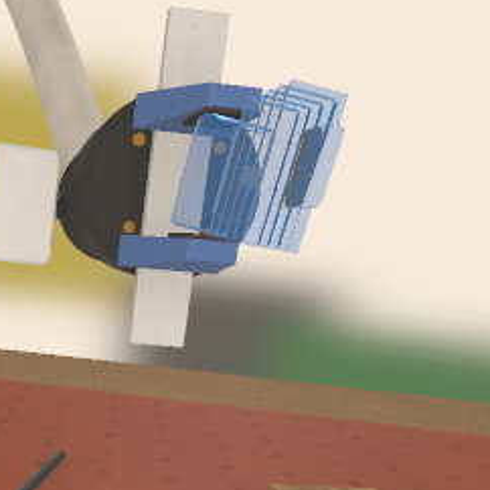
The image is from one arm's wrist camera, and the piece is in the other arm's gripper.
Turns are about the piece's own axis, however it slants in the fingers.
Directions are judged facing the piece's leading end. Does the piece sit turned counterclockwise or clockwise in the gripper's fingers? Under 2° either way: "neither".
Clockwise

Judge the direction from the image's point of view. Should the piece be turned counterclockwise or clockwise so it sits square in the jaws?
Counterclockwise

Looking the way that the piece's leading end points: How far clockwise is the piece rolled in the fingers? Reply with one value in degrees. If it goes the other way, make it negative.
-8
